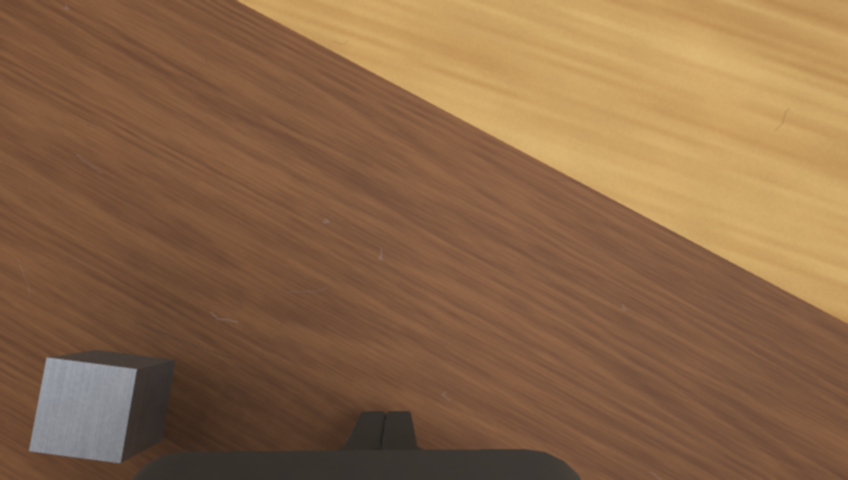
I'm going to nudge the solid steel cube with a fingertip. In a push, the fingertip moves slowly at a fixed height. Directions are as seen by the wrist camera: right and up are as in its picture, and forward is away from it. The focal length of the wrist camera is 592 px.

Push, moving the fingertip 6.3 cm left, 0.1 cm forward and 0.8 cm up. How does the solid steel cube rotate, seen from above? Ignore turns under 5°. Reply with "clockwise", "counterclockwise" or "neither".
neither

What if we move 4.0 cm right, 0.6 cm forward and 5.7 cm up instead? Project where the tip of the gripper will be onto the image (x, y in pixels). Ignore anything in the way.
(541, 213)
